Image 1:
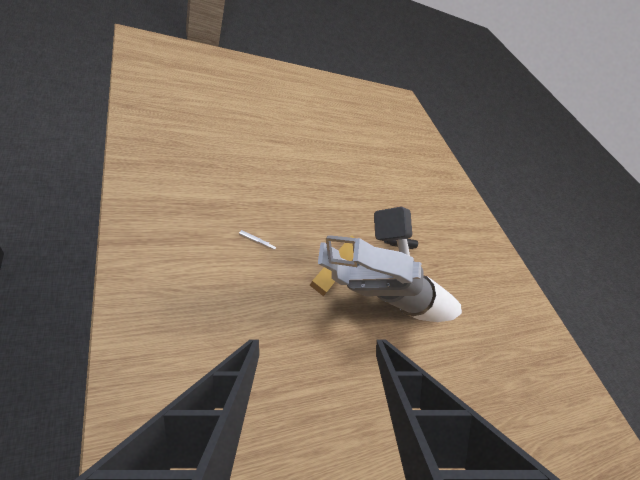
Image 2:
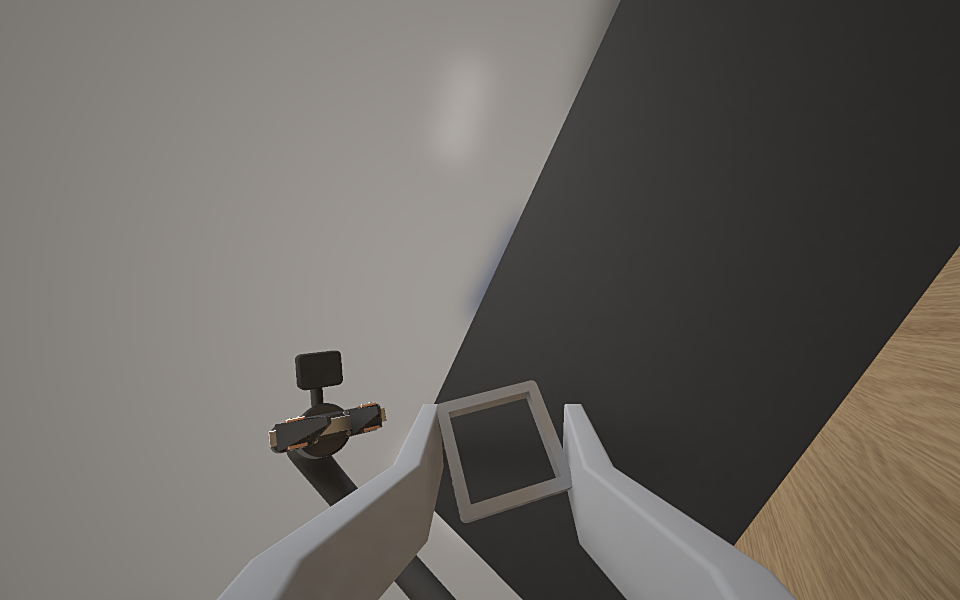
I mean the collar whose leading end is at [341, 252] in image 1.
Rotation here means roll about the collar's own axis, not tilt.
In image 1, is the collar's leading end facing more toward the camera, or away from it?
toward
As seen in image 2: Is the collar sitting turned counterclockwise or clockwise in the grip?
counterclockwise
